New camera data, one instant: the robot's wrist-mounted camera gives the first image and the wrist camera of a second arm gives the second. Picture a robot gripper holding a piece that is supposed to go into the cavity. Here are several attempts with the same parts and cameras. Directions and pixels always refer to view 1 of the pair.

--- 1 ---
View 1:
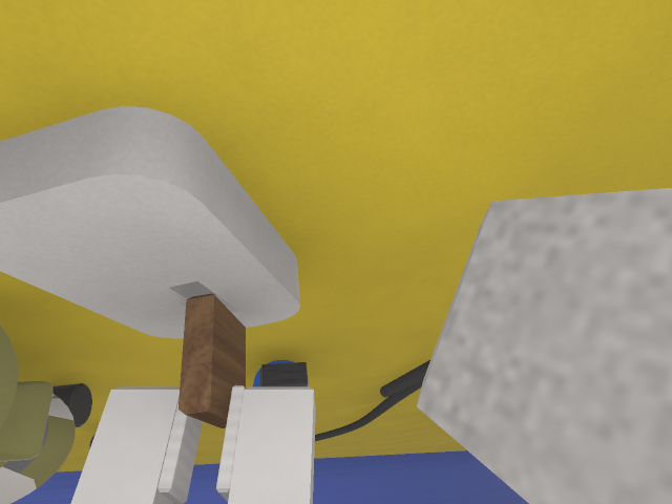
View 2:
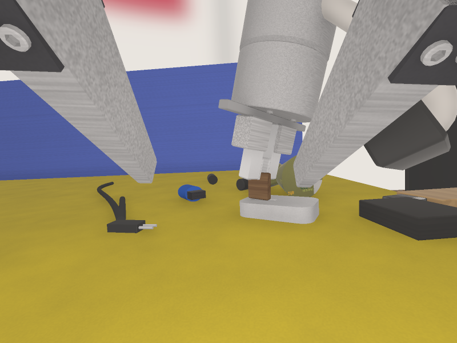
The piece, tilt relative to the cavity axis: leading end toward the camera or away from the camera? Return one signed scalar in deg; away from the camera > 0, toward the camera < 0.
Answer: 2
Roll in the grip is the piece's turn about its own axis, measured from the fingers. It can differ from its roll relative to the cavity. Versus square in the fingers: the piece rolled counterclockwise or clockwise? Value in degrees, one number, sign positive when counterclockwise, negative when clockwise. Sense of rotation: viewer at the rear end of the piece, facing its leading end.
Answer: 9
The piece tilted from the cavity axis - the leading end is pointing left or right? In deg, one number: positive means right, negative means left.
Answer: 0
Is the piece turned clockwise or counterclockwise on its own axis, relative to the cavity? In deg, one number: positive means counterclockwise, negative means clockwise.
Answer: -7
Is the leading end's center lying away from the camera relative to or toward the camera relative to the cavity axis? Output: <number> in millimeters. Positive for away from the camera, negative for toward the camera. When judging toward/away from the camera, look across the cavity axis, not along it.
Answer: 2
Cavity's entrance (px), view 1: [206, 304]
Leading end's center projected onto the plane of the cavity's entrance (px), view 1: [218, 308]

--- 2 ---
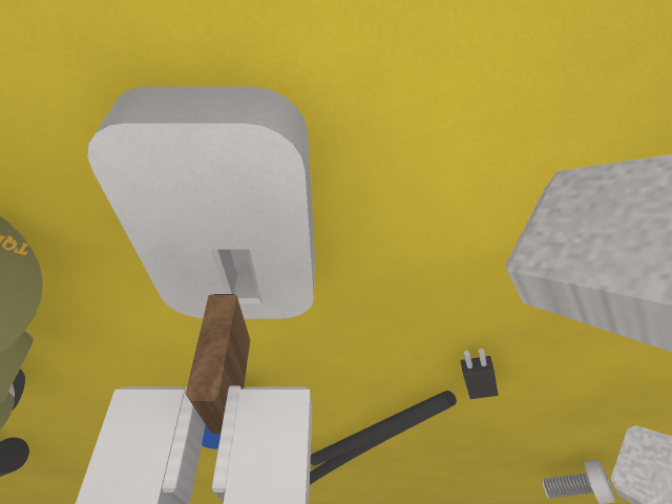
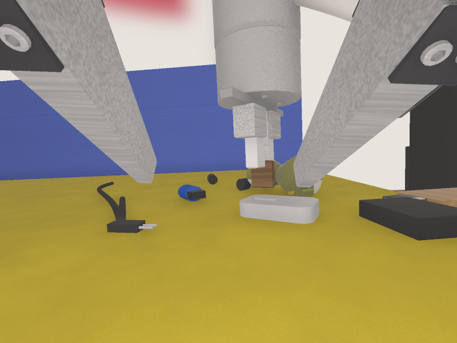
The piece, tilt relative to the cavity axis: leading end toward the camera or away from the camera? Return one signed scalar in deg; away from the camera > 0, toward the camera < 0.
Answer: 0
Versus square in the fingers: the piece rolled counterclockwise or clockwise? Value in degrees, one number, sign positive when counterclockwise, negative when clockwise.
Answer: 0
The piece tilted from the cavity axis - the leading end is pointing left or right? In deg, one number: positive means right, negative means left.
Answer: 0
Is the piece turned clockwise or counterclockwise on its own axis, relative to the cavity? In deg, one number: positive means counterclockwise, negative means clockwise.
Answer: 0
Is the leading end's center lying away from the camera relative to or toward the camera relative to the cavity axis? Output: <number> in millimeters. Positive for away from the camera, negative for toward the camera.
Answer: 0
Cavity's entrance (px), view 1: [238, 278]
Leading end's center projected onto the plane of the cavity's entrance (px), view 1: [238, 278]

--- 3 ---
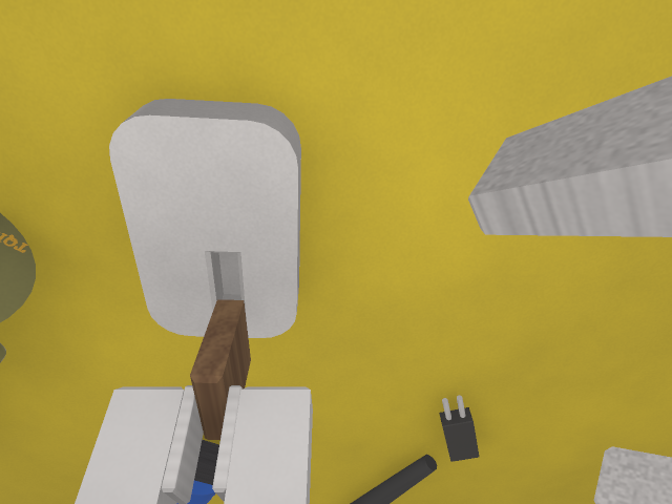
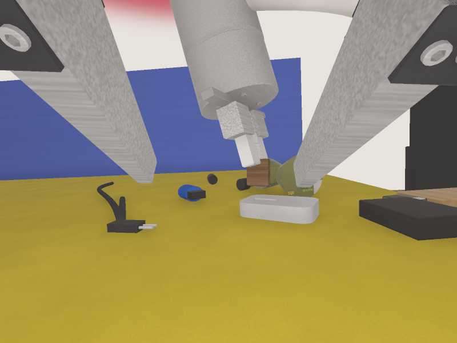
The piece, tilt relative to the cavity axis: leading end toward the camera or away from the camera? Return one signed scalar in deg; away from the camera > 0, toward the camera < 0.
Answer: 1
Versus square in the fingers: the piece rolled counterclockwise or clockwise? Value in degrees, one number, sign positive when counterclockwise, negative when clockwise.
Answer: -2
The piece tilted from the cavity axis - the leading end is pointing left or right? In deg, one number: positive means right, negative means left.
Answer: 1
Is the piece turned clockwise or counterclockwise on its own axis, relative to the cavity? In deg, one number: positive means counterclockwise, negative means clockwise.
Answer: 2
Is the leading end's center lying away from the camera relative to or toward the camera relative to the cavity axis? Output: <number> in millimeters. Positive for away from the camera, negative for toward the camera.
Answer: 1
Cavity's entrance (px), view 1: [226, 286]
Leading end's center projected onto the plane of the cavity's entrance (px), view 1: [244, 294]

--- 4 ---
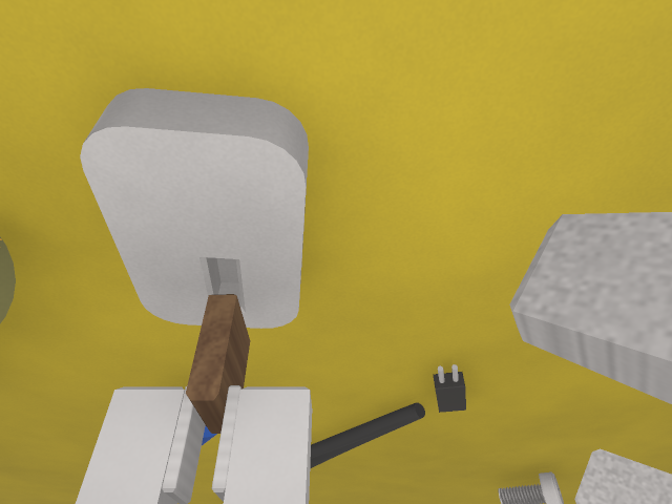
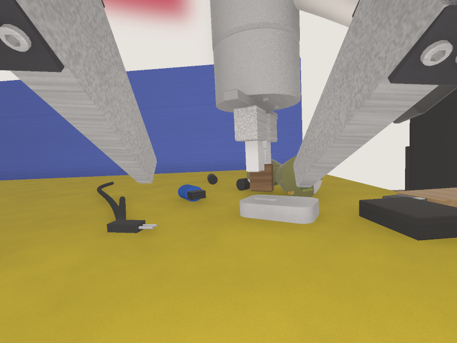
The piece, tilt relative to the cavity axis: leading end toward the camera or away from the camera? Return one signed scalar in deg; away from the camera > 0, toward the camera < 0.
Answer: 1
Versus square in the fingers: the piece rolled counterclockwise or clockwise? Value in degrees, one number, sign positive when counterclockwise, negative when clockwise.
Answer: 0
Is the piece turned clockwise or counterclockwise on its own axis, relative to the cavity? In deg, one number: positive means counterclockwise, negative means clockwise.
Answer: 6
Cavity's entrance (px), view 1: [224, 287]
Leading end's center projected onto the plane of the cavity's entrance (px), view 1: [236, 288]
